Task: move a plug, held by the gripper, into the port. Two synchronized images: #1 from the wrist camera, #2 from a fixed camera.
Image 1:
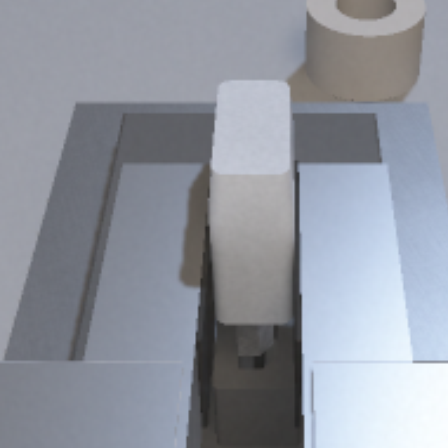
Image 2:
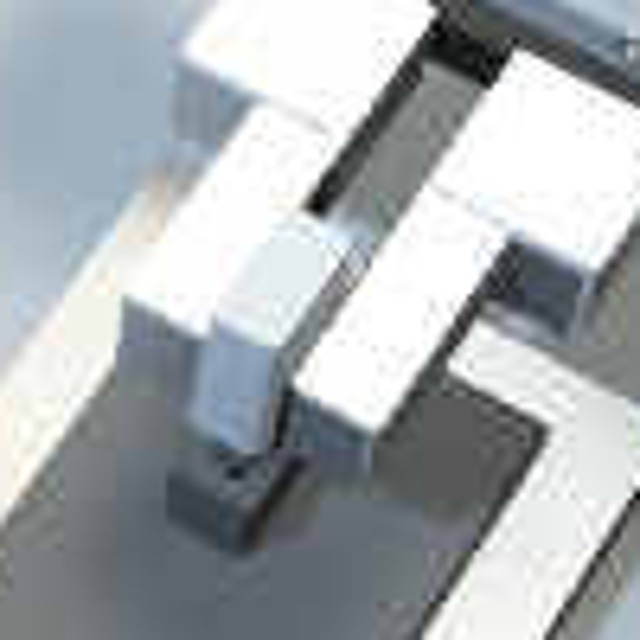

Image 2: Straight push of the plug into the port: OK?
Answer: Yes. It's lined up and straight, so push it straight in.
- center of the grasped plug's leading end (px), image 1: (256, 316)
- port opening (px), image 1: (258, 326)
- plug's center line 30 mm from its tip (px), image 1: (252, 139)
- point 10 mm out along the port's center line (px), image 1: (257, 273)
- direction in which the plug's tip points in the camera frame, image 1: [0.00, 0.81, 0.59]
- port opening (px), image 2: (252, 427)
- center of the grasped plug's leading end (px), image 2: (255, 420)
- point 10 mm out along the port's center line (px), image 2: (260, 384)
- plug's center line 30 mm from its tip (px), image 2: (280, 286)
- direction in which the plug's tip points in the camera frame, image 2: [-0.01, 0.54, 0.84]
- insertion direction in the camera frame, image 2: [-0.01, 0.54, 0.84]
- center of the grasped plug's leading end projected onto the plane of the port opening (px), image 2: (254, 428)
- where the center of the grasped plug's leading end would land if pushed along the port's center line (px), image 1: (257, 326)
